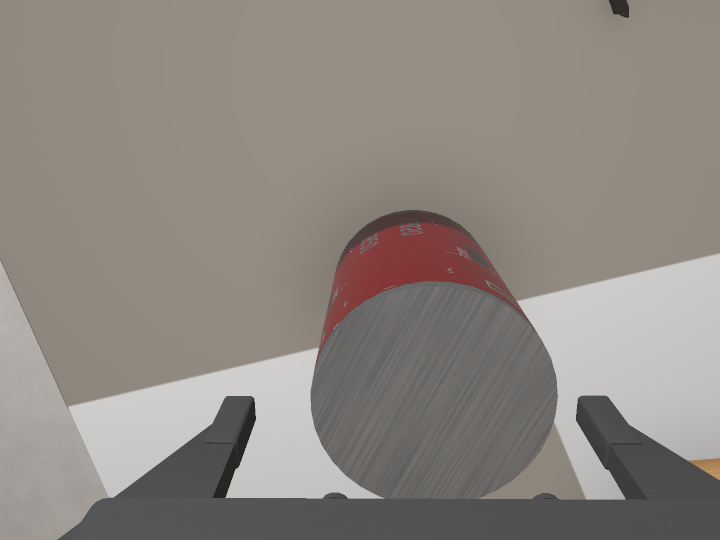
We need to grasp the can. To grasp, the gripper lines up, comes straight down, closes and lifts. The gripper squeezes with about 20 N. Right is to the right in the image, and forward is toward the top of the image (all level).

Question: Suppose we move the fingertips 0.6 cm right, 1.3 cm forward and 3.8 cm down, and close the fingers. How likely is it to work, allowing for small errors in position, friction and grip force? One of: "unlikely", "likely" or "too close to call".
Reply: too close to call
